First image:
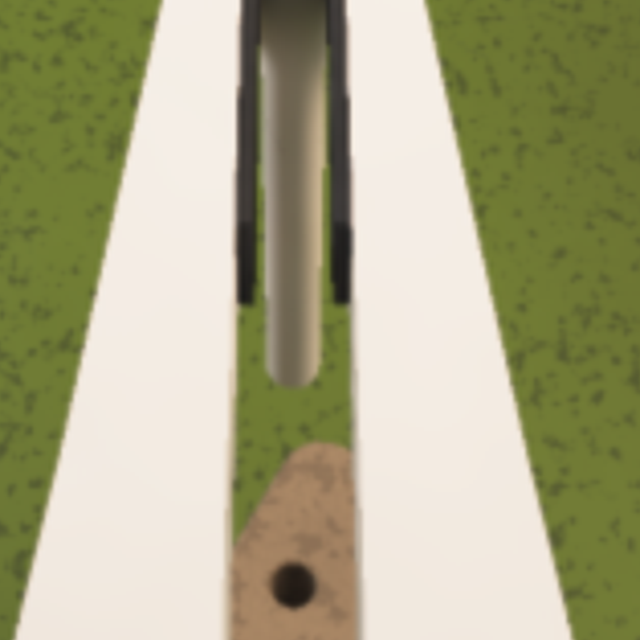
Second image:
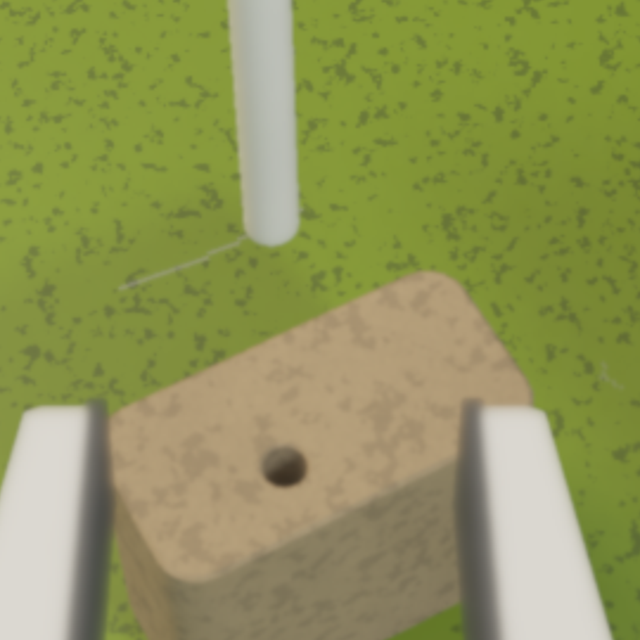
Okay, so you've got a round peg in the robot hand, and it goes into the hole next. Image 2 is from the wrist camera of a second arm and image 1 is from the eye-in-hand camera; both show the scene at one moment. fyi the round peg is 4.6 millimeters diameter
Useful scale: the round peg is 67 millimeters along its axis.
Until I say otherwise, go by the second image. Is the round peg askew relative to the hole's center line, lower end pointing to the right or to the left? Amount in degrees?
0 degrees
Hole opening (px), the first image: [293, 584]
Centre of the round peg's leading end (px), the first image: [293, 364]
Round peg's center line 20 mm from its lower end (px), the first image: [293, 236]
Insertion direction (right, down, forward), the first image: [0.00, 0.72, 0.69]
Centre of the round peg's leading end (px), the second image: [271, 222]
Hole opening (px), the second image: [284, 465]
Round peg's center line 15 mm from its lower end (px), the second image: [265, 116]
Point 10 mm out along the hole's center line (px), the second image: [282, 418]
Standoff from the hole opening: 44.7 mm
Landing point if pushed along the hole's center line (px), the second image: [284, 465]
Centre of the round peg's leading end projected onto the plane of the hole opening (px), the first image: [293, 584]
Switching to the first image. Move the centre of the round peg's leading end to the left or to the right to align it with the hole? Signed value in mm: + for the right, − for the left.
0.0
